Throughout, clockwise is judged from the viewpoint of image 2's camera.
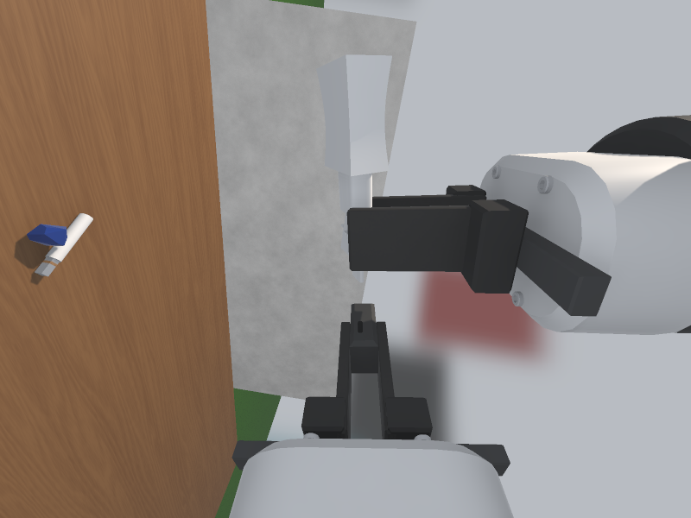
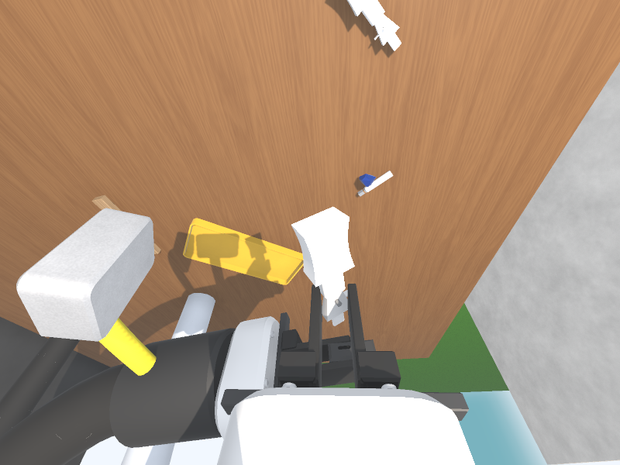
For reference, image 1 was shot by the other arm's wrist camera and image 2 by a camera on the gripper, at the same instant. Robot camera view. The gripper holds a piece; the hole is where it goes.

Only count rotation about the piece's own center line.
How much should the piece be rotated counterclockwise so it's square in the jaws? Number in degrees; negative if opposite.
-31
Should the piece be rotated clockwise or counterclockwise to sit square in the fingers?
Clockwise
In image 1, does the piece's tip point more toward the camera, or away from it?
Away
